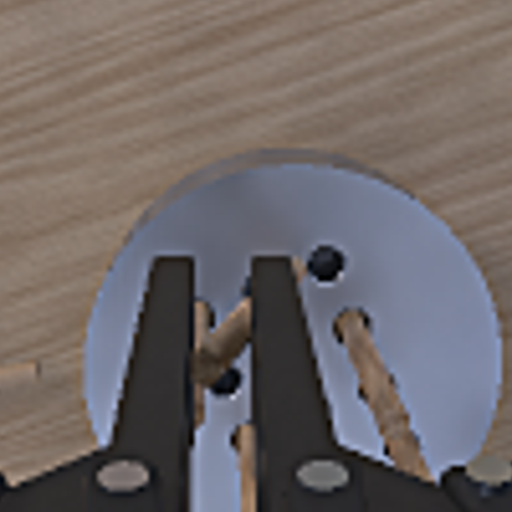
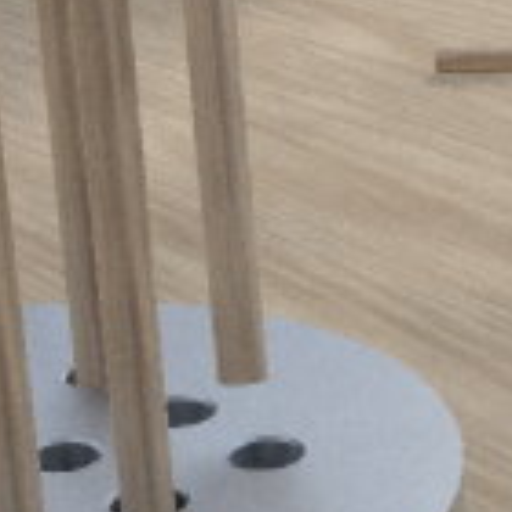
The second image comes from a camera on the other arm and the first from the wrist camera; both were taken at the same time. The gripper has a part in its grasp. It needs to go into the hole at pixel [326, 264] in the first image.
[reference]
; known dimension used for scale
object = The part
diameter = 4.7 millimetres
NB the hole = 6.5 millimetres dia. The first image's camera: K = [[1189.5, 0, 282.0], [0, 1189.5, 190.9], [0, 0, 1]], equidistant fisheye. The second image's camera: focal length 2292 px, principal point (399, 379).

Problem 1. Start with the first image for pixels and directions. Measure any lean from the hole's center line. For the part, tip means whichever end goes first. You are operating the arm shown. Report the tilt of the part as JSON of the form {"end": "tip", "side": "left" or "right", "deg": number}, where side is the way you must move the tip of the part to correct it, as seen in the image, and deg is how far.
{"end": "tip", "side": "left", "deg": 13}
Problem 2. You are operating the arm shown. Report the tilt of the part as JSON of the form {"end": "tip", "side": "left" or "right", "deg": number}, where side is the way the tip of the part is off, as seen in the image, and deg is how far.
{"end": "tip", "side": "right", "deg": 13}
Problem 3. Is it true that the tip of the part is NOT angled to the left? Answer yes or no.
yes
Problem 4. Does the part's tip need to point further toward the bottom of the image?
No
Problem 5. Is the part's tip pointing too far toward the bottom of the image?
Yes
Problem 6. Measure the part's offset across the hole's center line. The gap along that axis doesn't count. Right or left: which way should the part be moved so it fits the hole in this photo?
right
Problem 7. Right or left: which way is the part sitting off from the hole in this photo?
left
